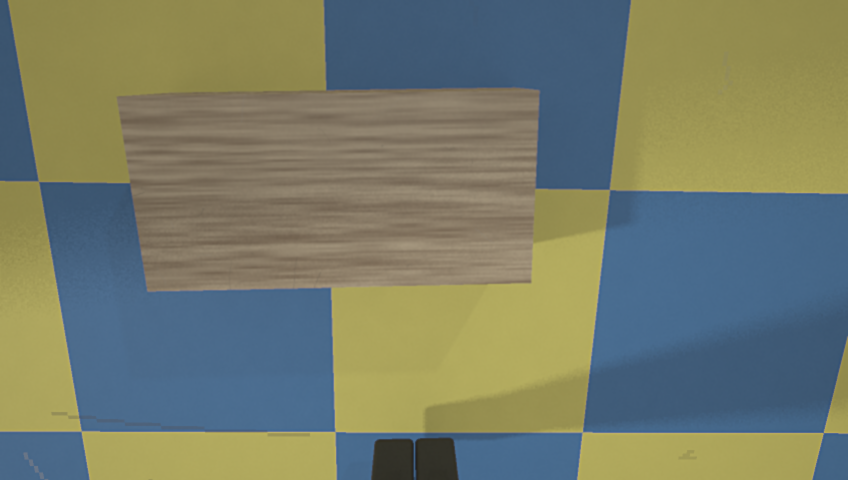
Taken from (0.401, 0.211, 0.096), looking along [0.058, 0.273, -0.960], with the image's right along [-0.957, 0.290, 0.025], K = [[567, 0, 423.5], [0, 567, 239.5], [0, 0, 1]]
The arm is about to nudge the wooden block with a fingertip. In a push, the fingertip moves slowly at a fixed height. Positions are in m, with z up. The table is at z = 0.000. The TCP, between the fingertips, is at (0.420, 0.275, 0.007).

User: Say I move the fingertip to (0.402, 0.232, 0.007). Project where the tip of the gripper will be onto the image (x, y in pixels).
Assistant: (444, 205)

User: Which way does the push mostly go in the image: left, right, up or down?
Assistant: up

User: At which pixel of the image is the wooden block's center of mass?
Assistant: (342, 183)

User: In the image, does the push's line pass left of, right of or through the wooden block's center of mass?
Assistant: Right of it

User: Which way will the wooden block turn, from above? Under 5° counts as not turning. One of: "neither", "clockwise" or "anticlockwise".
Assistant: anticlockwise
